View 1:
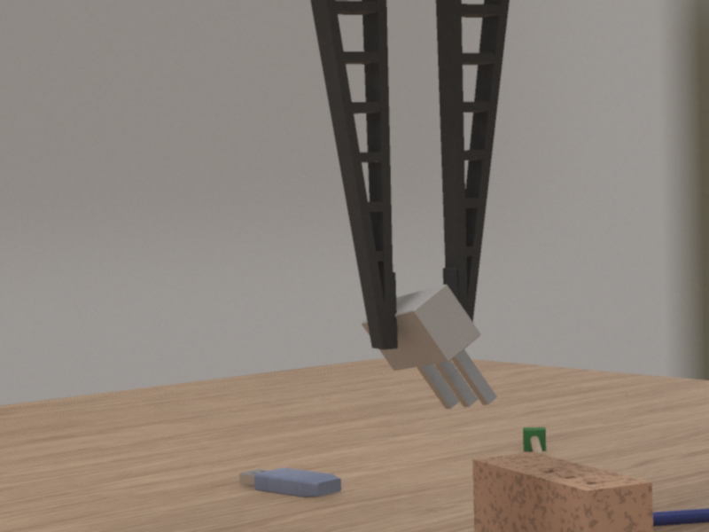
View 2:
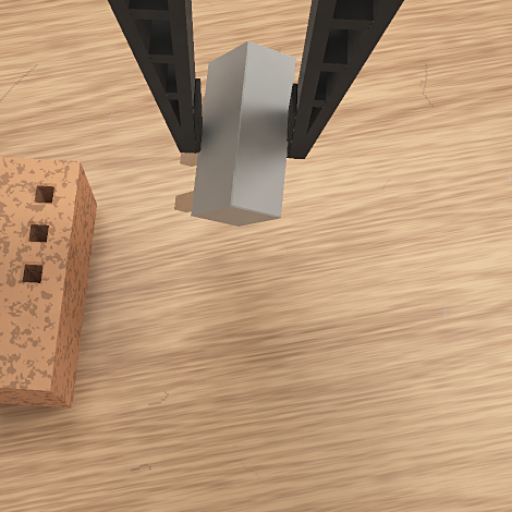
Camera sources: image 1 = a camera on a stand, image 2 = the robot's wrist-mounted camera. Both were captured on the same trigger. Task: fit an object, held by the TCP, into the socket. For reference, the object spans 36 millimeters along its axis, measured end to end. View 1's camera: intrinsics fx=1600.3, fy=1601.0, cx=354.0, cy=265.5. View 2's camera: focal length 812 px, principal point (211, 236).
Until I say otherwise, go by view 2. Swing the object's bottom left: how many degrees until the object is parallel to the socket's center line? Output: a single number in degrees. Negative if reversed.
-24
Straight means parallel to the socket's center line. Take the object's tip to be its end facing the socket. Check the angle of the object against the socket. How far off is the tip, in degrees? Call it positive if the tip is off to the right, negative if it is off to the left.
-24°
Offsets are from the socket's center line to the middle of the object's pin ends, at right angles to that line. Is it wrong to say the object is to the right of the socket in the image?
No
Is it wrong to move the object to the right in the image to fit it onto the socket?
Yes
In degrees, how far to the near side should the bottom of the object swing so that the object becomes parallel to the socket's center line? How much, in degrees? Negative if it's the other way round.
+23
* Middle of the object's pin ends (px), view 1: (470, 403)
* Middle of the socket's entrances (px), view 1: (570, 476)
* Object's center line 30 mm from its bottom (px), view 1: (413, 320)
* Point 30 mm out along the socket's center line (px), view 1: (567, 380)
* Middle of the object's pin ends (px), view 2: (186, 158)
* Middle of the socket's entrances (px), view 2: (38, 232)
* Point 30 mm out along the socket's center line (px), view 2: (12, 191)
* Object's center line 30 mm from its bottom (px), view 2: (250, 134)
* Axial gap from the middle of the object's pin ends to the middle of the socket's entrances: 27.9 mm
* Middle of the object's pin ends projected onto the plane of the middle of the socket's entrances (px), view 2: (190, 199)
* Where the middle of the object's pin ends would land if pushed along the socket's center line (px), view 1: (473, 498)
